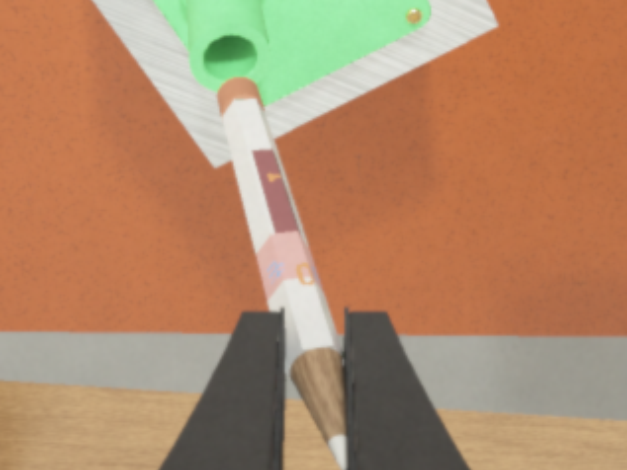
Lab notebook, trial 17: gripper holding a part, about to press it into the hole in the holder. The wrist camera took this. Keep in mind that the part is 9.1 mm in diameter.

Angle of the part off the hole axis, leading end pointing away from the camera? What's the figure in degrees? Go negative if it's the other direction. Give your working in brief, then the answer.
If it were straight, the part would be seen about 35° from end-on
It's seen about 35° from end-on
Its back end leans 35 - 35 = 0°
So: 0

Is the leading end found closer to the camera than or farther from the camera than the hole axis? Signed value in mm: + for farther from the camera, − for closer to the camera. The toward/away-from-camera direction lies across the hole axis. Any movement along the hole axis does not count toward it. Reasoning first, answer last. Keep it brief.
Leading end at (237, 92), hole at (230, 59)
Gap along the axis ≈ 8.3 mm
Pushed straight in, it lands at (234, 70)
Its miss has a component of 11.8 px farther from the camera
Scale that way ≈ 3.8 px/mm
Offset = 11.8 / 3.8 = 3.1 mm
So: 3.1

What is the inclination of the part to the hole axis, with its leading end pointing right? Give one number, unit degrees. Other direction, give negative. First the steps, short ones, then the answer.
Leading end at (237, 92)
50 mm back along its center line: (285, 259)
If it were straight, that would be at (259, 268)
The difference has a component of 26.4 px right
At about 6.12 px/mm, that's 26.4 / 6.12 = 4.3 mm
Its back end leans asin(4.3 / 50) = 5° that way, so its leading end points left
So: -5
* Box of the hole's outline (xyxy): [203, 36, 257, 81]
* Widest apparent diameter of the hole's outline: 54 px
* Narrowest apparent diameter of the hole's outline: 45 px
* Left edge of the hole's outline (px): (203, 62)
